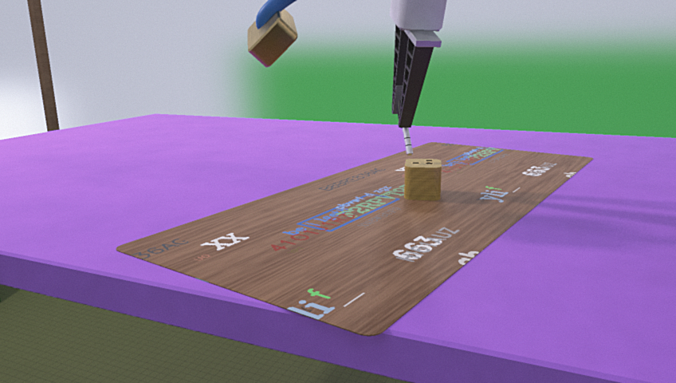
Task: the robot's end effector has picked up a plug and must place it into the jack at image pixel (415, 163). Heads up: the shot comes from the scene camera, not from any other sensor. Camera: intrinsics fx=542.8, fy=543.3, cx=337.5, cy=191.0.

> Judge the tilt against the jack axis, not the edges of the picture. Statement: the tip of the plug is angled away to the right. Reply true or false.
true

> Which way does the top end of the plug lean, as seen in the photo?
Left

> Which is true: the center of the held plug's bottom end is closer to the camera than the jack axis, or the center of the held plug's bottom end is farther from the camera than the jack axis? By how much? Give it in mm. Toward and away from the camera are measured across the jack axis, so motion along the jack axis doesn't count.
Unclear from this view: somewhere between 17 mm closer and 3 mm farther. A closer look or another angle would help.

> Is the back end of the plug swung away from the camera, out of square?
Yes

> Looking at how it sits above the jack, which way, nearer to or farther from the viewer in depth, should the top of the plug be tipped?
Toward the viewer

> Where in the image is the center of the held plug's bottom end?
[409, 155]

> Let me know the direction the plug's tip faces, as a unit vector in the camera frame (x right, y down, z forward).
[0.13, 0.96, -0.23]

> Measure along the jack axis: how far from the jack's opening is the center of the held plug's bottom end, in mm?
8 mm

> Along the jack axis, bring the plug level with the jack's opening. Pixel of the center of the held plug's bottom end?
[409, 163]

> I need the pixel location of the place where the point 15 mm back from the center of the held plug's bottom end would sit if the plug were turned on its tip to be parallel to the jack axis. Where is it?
[410, 139]
